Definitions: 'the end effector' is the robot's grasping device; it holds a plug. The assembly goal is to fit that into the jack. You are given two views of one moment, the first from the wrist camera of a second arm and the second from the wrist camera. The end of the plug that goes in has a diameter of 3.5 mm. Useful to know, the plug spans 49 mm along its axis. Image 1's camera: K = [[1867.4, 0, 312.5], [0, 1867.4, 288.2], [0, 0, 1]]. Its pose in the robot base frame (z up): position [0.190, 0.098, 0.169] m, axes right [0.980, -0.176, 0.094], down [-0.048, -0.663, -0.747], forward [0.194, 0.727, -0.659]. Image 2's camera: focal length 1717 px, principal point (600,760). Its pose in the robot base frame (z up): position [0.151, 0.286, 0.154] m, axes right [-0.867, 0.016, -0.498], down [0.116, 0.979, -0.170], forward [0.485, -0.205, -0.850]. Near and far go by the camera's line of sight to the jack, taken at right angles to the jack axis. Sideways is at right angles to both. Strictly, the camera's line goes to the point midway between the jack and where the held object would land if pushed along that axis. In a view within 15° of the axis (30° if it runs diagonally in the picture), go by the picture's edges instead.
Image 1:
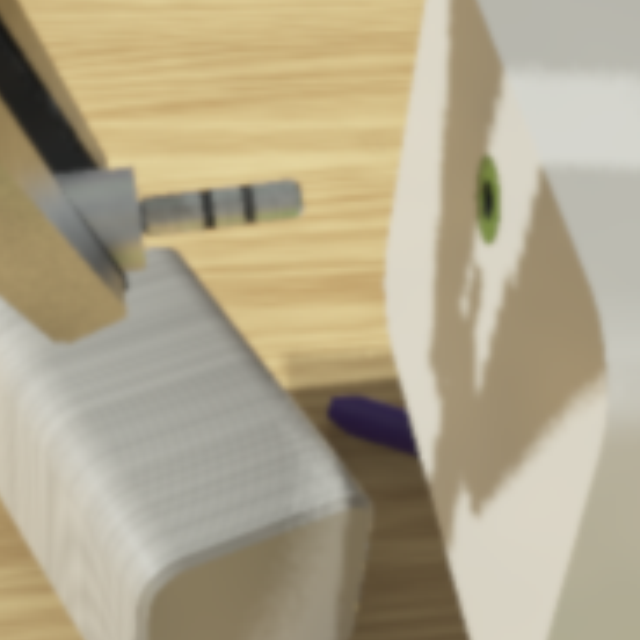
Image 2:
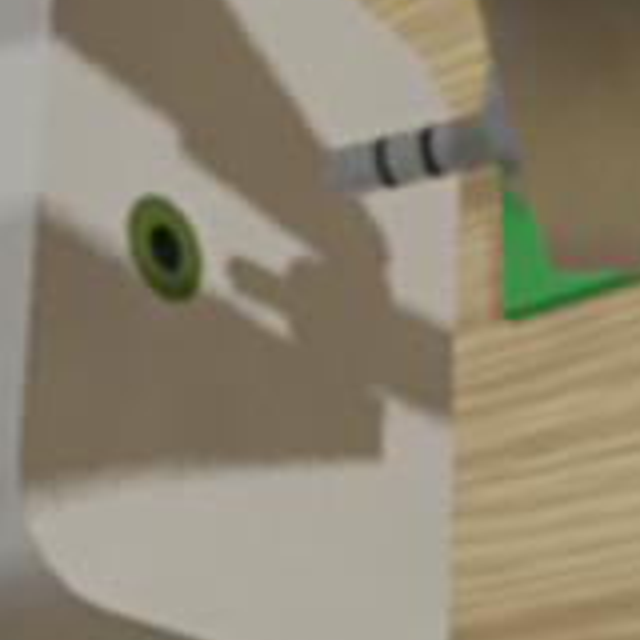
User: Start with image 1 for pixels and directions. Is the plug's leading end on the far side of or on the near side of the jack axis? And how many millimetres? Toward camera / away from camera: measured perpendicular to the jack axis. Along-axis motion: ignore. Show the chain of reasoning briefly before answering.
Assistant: Image 1: tip at (301,197), jack at (488,199)
Image 2: tip at (333,175), jack at (165,248)
Let g be the gap along the axis, d the offset away from image 1's camera, and s the offset downward in image 1
s ≈ -0.6 mm
In image 1 it looks 16.1 mm out along the axis: 0.96 g + 0.27 d = 16.1
In image 2 it looks -1.1 mm across the axis (down is positive): 1.0 d - 0.06 s = -1.1
Solving: g = 17.1 mm, d = -1.1 mm
So: 1.1 mm to the near side
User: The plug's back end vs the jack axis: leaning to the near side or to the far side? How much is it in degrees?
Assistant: 4 deg to the far side
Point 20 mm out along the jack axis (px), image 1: (265,205)
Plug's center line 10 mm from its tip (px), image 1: (186,212)
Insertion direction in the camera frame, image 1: [0.98, -0.03, 0.18]
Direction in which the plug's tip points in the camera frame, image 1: [0.99, -0.13, 0.10]
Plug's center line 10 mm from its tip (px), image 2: (460,145)
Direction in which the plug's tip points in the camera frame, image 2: [-0.92, 0.08, 0.38]
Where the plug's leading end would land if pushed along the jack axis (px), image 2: (154,234)
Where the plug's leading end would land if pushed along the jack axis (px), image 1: (491,193)
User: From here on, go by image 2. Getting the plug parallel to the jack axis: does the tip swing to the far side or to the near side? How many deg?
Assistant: 6 deg to the far side
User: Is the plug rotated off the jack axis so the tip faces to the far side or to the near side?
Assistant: Near side
